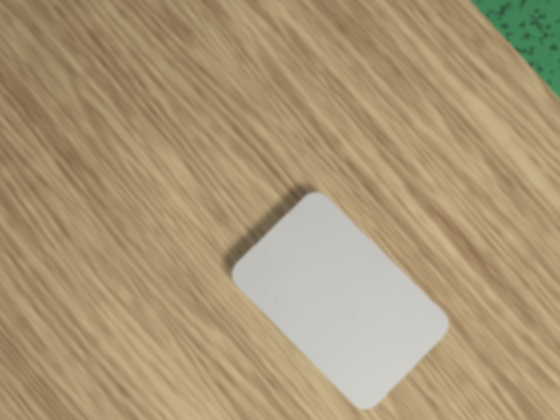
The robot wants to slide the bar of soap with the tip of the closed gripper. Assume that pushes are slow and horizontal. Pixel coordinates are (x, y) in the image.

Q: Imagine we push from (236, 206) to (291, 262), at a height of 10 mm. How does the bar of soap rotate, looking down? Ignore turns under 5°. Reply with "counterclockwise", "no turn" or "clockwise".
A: no turn
